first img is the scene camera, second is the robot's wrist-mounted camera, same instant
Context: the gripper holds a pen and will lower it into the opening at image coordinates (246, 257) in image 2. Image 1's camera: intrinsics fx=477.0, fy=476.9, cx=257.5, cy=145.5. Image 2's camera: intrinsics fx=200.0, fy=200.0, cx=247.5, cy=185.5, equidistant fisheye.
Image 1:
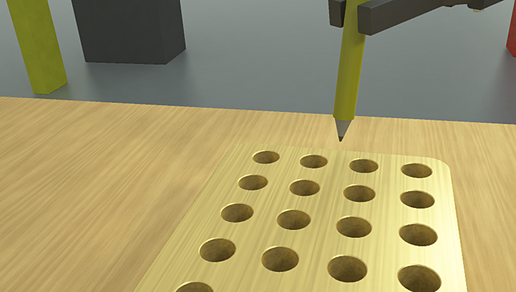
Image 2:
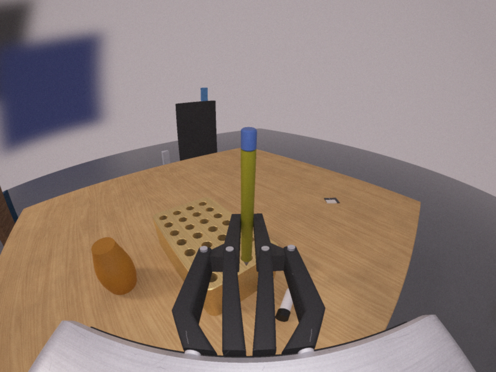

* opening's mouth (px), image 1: (313, 160)
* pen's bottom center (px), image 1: (340, 141)
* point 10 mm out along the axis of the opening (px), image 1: (313, 141)
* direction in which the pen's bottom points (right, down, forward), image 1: [-0.05, 0.92, 0.38]
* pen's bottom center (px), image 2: (246, 265)
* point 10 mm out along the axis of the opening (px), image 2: (246, 250)
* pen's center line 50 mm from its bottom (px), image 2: (246, 231)
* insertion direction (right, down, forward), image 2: [0.00, 0.91, 0.41]
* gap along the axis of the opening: 4.9 mm
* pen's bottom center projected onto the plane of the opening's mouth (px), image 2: (246, 268)
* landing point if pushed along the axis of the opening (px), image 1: (340, 150)

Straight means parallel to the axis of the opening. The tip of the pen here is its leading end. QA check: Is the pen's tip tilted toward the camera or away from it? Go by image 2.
The tip is tilted 8° away from the camera.

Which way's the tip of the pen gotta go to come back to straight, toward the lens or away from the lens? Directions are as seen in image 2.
Toward

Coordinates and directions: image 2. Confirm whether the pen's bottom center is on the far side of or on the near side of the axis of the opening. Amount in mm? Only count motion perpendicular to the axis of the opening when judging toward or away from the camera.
near side, 16.5 mm

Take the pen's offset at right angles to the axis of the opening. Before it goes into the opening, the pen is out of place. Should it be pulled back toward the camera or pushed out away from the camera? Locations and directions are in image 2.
Pushed out

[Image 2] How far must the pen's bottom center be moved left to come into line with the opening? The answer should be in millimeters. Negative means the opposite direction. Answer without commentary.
-0.3

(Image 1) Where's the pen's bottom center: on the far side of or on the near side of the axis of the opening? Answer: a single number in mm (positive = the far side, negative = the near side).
10.8

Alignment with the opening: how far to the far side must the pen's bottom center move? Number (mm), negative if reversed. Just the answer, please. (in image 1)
-10.8

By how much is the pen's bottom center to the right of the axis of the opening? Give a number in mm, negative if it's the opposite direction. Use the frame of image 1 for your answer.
12.4

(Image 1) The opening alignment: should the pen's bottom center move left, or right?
left
